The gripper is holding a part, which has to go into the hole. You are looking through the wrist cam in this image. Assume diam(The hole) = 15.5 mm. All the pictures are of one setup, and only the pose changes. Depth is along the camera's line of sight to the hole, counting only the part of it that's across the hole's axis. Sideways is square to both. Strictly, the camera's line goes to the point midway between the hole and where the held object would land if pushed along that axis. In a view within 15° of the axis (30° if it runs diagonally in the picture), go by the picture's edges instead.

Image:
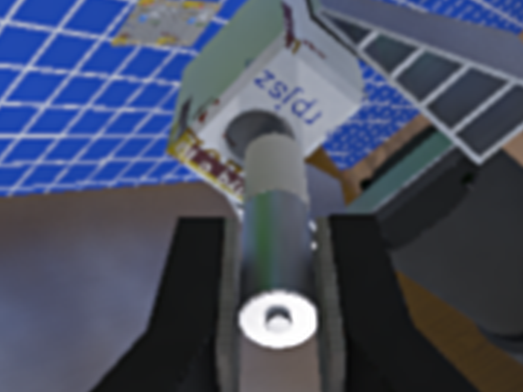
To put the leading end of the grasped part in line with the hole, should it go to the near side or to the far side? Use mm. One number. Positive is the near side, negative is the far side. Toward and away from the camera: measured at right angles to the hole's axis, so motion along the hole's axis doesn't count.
3.4

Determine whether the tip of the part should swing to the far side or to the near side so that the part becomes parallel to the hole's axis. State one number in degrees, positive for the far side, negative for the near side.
0

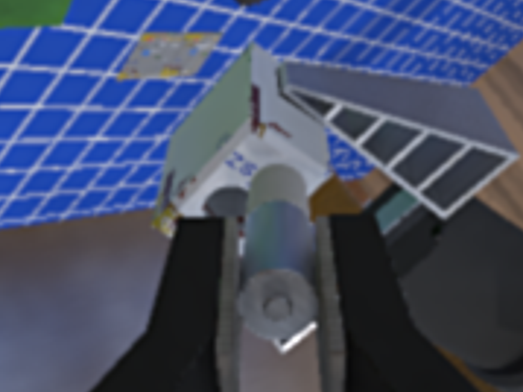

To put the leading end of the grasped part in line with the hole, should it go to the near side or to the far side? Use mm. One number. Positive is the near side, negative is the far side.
-12.9

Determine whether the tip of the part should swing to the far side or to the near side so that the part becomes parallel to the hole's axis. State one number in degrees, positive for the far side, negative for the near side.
-14

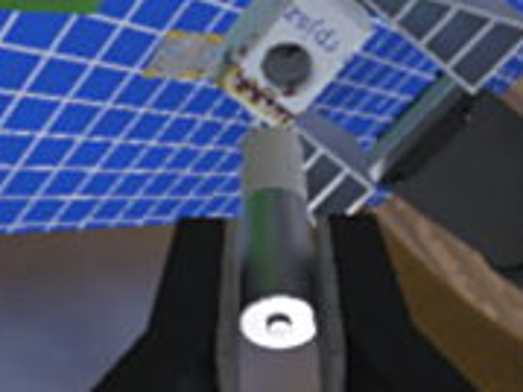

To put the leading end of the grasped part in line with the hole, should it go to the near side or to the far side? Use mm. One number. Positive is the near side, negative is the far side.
2.8

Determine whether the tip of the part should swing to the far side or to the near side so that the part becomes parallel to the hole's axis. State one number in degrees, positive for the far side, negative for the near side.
10

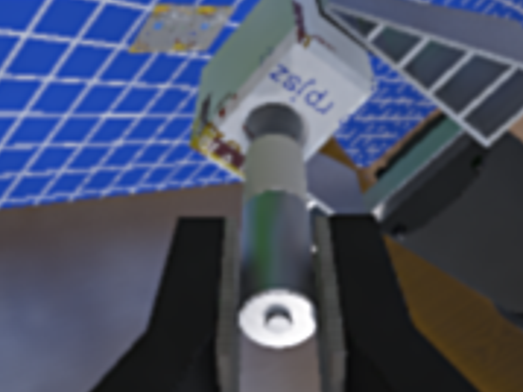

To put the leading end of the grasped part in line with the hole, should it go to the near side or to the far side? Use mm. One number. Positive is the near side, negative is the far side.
0.0

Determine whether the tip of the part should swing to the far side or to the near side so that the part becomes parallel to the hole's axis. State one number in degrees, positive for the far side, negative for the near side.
0

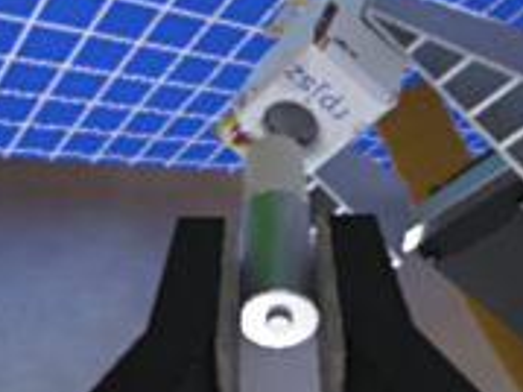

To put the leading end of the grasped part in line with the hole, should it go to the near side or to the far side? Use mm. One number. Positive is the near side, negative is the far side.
0.0

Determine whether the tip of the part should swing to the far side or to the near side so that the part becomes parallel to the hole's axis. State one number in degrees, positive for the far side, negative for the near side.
-7

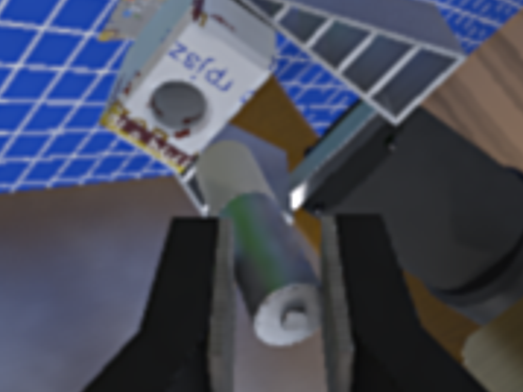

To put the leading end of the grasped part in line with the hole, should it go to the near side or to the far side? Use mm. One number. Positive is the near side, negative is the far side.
0.7

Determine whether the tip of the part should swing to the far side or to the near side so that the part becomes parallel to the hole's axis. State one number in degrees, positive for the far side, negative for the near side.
-5

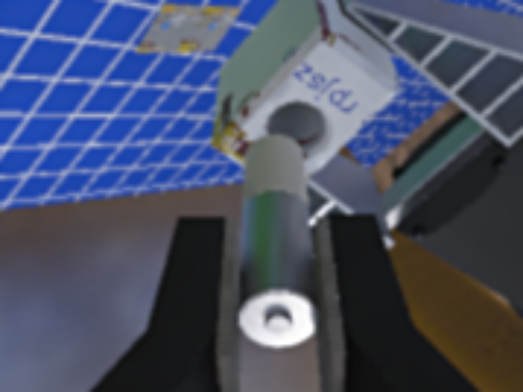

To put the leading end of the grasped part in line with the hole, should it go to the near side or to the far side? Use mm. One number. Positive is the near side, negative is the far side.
0.3

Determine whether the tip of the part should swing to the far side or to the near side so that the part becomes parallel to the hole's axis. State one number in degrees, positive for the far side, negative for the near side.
0

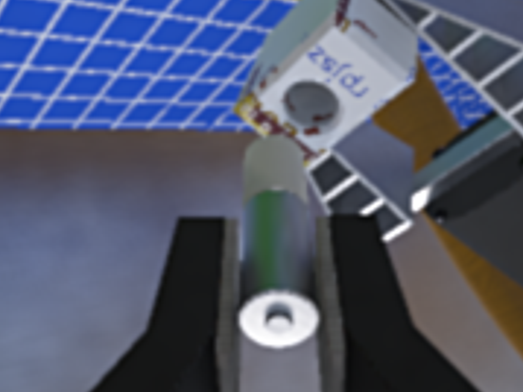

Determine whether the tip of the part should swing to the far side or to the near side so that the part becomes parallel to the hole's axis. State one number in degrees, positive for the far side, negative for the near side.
-8
